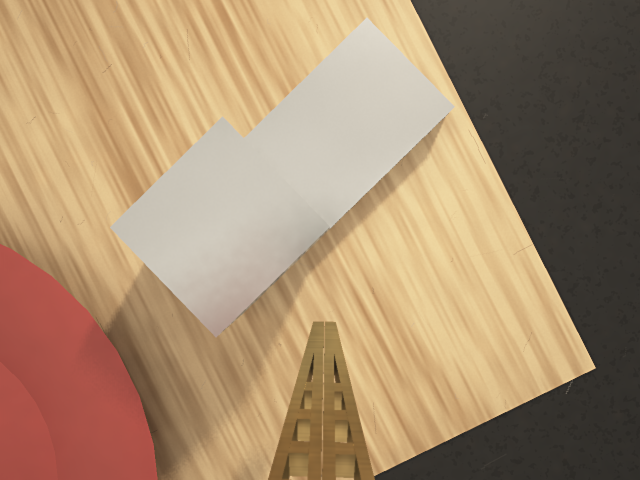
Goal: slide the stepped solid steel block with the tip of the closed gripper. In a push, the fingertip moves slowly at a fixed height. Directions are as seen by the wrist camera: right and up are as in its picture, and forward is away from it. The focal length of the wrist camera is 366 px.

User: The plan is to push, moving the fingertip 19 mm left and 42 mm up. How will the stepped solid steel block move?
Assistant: It slides along with almost no turn.

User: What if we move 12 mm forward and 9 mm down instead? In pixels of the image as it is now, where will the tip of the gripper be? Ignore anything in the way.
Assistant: (324, 346)

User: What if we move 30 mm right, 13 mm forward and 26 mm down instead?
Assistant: (403, 390)

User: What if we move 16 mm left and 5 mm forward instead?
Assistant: (278, 326)
